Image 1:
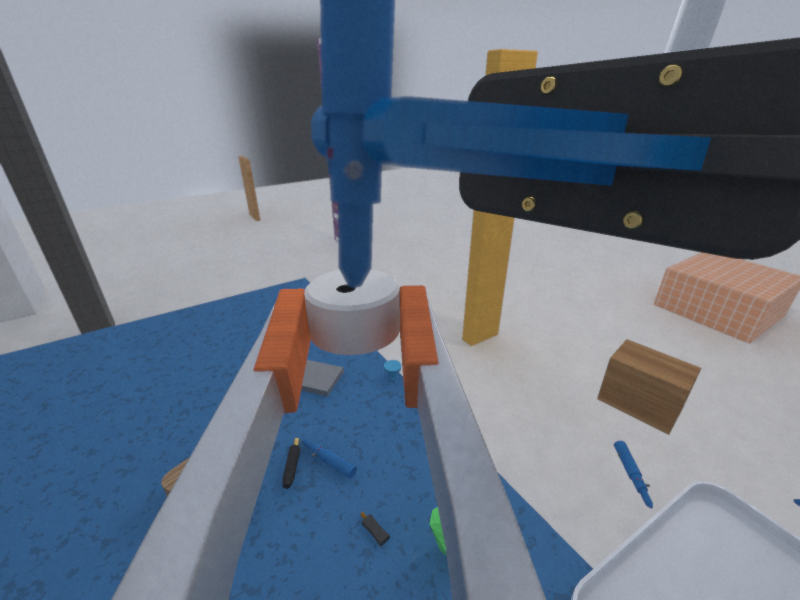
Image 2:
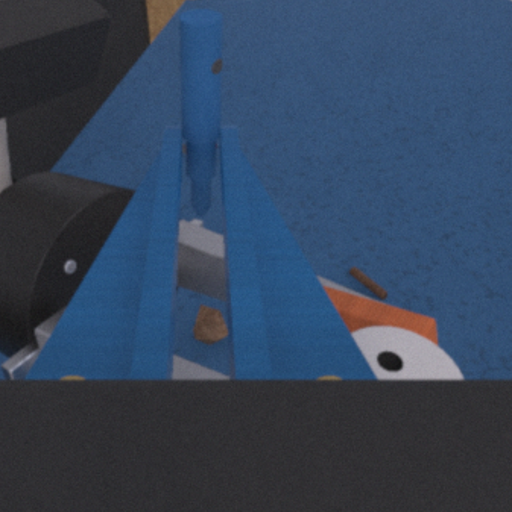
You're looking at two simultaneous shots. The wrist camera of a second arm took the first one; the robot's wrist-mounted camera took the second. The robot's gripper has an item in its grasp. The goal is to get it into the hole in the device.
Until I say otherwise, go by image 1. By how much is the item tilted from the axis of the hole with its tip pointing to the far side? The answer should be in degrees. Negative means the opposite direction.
-5

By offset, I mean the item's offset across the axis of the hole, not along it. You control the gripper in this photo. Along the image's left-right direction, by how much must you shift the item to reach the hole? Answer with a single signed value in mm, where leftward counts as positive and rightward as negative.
+2 mm

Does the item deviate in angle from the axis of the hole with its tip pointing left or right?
Left

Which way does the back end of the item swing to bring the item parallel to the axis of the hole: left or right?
Left

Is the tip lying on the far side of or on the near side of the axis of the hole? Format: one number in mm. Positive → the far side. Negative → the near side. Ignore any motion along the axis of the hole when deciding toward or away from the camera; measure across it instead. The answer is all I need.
-59

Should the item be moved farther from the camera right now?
Yes

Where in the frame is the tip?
[354, 285]

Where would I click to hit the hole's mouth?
[345, 288]

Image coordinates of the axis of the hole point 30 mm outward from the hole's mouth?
[339, 203]

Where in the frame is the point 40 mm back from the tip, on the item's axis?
[357, 36]

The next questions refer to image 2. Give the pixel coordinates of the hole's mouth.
[390, 361]

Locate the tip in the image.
[201, 213]

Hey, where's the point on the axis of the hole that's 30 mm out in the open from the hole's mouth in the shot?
[400, 272]

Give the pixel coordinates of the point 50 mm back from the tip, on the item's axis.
[201, 66]

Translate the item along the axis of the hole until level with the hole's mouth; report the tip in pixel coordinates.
[203, 287]

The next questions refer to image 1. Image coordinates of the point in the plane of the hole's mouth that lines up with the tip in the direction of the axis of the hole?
[362, 401]
